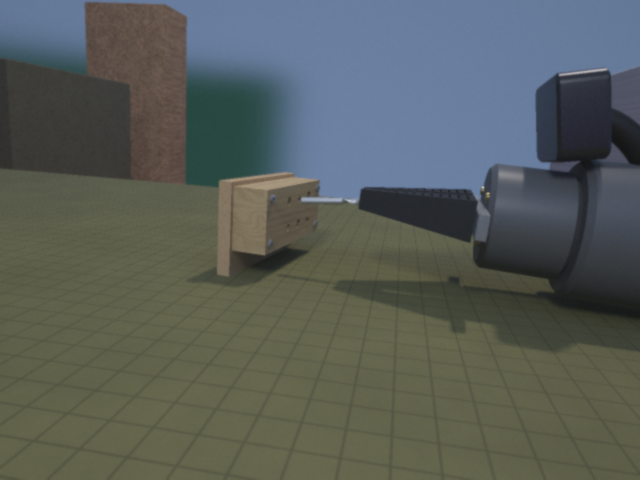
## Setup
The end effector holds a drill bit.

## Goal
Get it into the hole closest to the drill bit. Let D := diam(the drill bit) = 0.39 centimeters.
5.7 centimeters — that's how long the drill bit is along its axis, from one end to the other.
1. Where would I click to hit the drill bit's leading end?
x=301, y=200

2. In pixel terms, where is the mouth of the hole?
x=289, y=201

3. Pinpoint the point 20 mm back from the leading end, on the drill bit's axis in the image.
x=333, y=201

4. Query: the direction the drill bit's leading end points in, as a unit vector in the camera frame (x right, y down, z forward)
[-0.97, -0.03, 0.25]

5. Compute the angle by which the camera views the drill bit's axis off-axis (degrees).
73°

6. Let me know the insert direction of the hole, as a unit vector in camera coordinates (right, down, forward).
[-0.95, -0.13, 0.30]

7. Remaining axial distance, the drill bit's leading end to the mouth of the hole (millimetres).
9 mm

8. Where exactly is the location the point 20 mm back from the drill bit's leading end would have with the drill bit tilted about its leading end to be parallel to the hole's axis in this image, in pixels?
x=333, y=204

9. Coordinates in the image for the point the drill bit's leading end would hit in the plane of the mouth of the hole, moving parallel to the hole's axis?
x=288, y=199

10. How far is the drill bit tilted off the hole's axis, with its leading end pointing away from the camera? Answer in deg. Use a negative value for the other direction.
-3

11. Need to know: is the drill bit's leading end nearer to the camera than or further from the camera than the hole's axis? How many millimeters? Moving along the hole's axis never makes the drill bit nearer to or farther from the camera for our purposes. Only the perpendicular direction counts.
nearer, 2 mm

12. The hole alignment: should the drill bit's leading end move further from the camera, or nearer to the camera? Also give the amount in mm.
further, 2 mm
